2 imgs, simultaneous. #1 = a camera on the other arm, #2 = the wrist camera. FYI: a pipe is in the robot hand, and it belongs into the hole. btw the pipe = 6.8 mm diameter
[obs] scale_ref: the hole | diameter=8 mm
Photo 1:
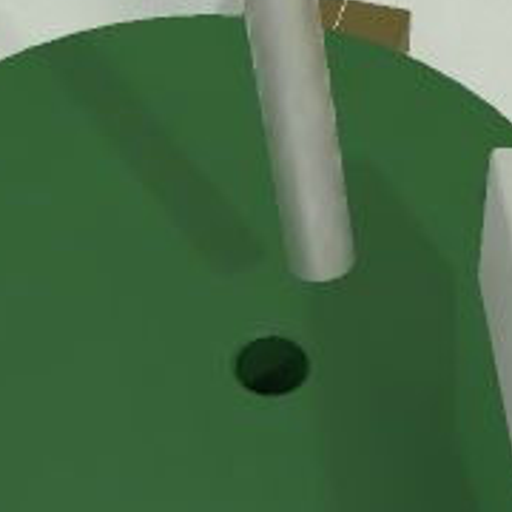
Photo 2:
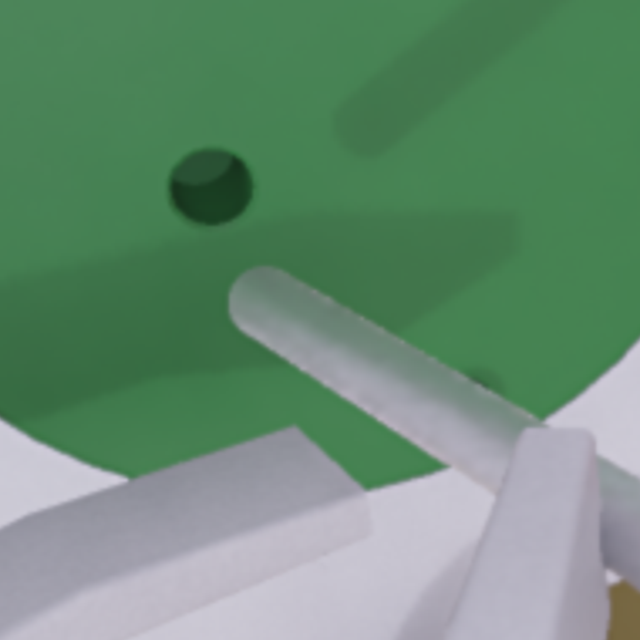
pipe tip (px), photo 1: (321, 260)
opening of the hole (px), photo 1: (271, 362)
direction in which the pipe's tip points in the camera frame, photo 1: [0.15, 0.80, 0.58]
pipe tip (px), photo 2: (263, 301)
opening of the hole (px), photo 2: (213, 189)
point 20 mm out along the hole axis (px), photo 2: (249, 269)
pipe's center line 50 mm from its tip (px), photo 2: (508, 452)
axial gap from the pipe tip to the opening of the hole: 1.59 cm
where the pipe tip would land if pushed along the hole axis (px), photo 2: (234, 237)
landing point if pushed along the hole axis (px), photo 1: (320, 352)
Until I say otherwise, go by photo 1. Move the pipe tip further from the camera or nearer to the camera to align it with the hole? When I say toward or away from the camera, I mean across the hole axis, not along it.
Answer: nearer
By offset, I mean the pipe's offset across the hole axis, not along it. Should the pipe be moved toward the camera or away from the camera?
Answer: toward the camera
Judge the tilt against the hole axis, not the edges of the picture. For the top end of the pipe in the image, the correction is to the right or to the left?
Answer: right
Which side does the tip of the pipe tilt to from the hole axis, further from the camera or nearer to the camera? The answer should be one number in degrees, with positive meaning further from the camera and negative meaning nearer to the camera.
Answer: -13
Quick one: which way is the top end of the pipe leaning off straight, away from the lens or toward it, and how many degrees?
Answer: Away from the lens, 13°
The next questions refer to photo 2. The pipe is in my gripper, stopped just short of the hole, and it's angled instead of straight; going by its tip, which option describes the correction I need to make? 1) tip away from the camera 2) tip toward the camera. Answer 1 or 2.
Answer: 2
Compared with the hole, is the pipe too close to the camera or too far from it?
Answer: Too far
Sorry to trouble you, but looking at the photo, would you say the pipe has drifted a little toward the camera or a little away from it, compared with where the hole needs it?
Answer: away
